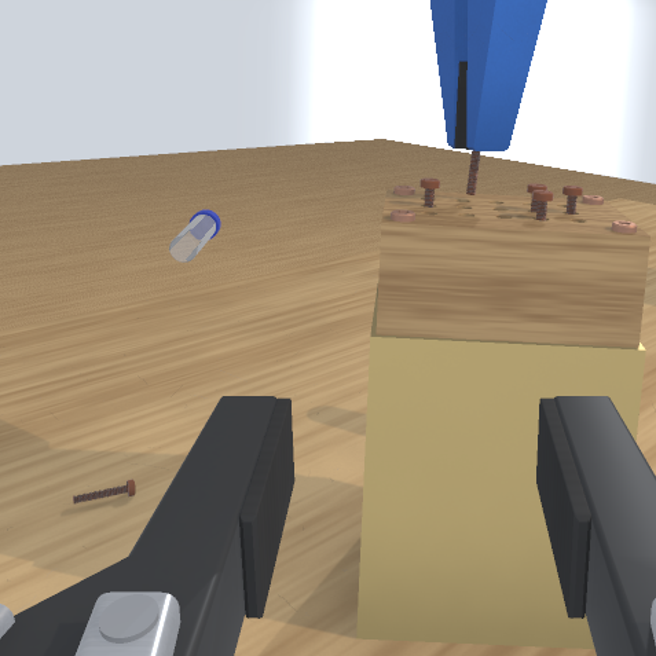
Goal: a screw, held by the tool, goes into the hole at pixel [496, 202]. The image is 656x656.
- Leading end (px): [470, 194]
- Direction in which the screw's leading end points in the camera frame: [-0.12, 0.97, 0.20]
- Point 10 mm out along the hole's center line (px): [498, 169]
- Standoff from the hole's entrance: 1.7 mm
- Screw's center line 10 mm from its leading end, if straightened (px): [472, 161]
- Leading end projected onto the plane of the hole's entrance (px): [470, 199]
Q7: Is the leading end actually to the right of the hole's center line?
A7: No
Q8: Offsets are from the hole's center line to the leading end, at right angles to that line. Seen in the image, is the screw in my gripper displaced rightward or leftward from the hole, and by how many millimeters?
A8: Leftward, 7.9 mm
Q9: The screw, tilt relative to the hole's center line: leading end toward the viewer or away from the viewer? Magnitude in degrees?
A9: Unclear from this view: somewhere between 18° toward and 15° away. A closer look or another angle would help.
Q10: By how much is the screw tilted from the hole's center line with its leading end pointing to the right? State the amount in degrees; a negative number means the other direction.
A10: -4
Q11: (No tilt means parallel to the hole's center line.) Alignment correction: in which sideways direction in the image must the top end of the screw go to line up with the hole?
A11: Left
